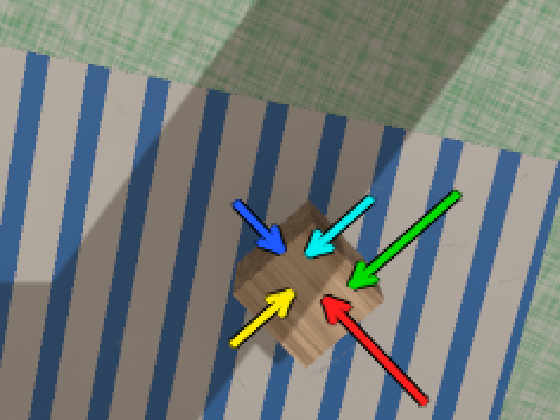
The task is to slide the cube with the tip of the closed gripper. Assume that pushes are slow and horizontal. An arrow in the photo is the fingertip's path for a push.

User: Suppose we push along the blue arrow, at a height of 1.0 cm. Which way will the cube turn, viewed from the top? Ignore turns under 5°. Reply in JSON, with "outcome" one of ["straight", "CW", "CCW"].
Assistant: {"outcome": "straight"}
